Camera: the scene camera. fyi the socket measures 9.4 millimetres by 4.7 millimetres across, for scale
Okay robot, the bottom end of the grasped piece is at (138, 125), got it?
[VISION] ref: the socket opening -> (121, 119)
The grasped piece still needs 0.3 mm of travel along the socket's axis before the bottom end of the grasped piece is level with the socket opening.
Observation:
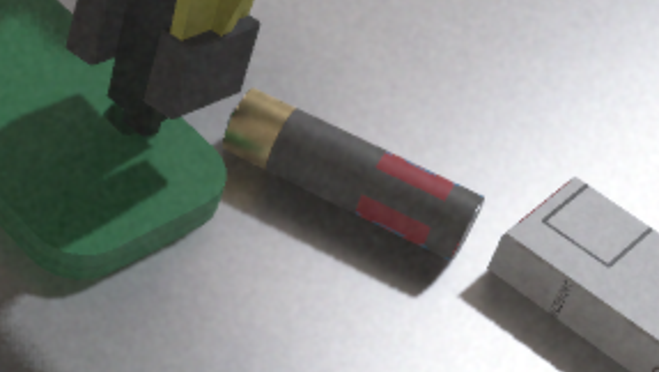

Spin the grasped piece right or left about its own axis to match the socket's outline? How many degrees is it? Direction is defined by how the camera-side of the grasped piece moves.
Left, 6 degrees
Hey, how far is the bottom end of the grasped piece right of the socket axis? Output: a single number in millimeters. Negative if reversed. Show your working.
Lower end at (138, 125), socket at (121, 119)
Gap along the axis ≈ 0.3 mm
Pushed straight in, it lands at (138, 126)
Its miss has a component of 17.4 px right
Scale that way ≈ 4.93 px/mm
Offset = 17.4 / 4.93 = 3.5 mm
So: 3.5
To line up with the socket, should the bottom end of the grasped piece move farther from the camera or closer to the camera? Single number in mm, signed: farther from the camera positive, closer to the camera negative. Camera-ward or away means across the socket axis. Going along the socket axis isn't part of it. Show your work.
Lower end at (138, 125), socket at (121, 119)
Gap along the axis ≈ 0.3 mm
Pushed straight in, it lands at (138, 126)
Its miss has a component of 2.4 px closer to the camera
Scale that way ≈ 3.41 px/mm
Offset = 2.4 / 3.41 = 0.7 mm
So: 0.7
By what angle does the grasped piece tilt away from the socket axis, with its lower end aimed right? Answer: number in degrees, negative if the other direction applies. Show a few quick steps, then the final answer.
Lower end at (138, 125)
30 mm back along its center line: (163, 14)
If it were straight, that would be at (163, 18)
The difference has a component of 0.2 px left
At about 5.23 px/mm, that's 0.2 / 5.23 = 0.0 mm
Its back end leans asin(0.0 / 30) = 0° that way
So: 0
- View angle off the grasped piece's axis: 47 degrees
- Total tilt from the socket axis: 2 degrees
